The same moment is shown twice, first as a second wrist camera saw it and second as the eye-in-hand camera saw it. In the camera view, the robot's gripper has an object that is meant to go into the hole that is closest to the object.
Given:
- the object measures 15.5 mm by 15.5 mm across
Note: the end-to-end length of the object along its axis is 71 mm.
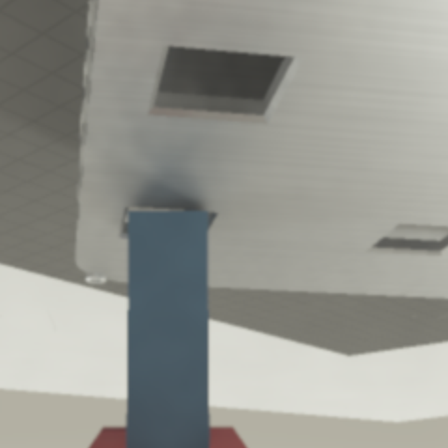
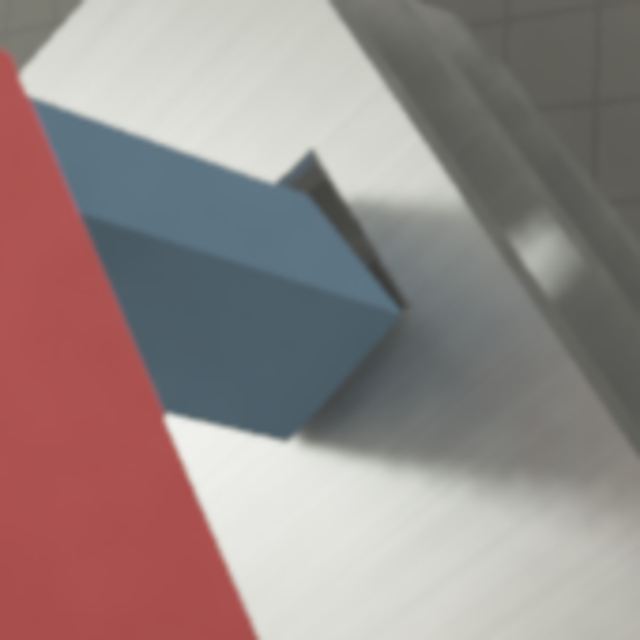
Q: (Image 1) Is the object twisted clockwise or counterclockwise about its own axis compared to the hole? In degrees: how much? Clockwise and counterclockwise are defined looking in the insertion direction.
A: 8 deg counterclockwise

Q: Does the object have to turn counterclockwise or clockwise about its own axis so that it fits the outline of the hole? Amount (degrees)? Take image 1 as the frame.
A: 8 deg clockwise

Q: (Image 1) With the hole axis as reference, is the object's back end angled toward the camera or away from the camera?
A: away

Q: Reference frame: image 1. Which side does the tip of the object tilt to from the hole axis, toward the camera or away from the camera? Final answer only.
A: toward

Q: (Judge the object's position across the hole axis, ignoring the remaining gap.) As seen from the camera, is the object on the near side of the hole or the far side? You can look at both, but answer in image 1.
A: near

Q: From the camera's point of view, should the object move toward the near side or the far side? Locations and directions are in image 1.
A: Toward the far side.
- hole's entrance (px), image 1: [165, 225]
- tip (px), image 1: [168, 223]
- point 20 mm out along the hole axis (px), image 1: [164, 319]
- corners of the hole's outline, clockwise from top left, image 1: [129, 208], [213, 213], [198, 241], [121, 237]
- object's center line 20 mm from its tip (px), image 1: [168, 319]
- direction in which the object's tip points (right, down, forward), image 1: [0.00, -0.98, 0.18]
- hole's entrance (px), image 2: [286, 290]
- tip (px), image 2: [297, 316]
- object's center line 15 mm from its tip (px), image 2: [176, 280]
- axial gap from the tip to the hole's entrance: 0.5 mm
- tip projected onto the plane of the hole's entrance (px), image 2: [301, 317]
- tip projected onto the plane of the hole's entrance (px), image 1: [168, 220]

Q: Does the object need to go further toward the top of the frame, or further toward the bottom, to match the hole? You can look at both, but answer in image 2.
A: Further toward the top

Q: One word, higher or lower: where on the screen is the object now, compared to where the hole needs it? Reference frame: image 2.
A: lower
